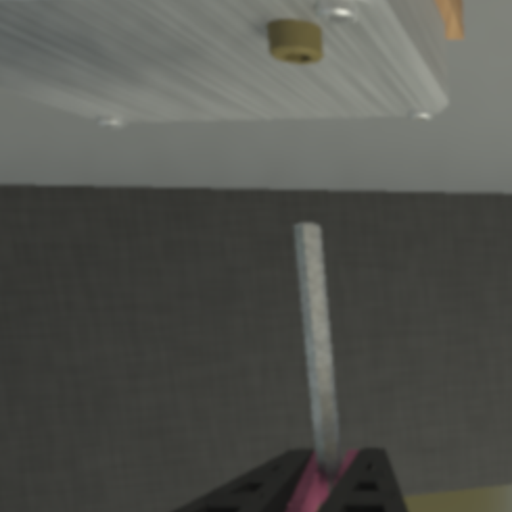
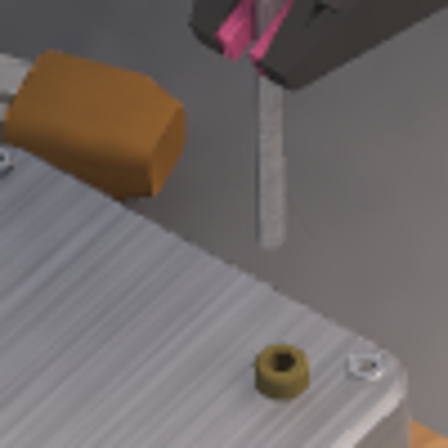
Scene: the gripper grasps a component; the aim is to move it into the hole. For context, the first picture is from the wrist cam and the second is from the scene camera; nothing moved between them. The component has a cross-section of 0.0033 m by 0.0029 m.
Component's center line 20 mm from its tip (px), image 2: (268, 120)

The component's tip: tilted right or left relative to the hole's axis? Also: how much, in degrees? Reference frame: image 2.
1° left
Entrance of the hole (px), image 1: (296, 57)
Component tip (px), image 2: (270, 241)
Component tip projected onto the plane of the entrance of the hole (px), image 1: (292, 58)
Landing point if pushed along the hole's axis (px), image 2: (276, 360)
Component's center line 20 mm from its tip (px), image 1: (321, 373)
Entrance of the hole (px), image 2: (281, 361)

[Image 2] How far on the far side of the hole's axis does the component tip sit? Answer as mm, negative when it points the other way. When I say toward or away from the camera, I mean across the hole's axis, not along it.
0.2
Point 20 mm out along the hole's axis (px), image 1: (310, 219)

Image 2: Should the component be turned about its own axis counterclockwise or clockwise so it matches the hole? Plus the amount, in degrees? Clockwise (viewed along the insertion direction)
Unclear from this view: probably between 9° clockwise and 24° counterclockwise. A closer look or another angle would help.
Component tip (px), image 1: (306, 224)
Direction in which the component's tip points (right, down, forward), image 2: [-0.04, 0.68, 0.73]
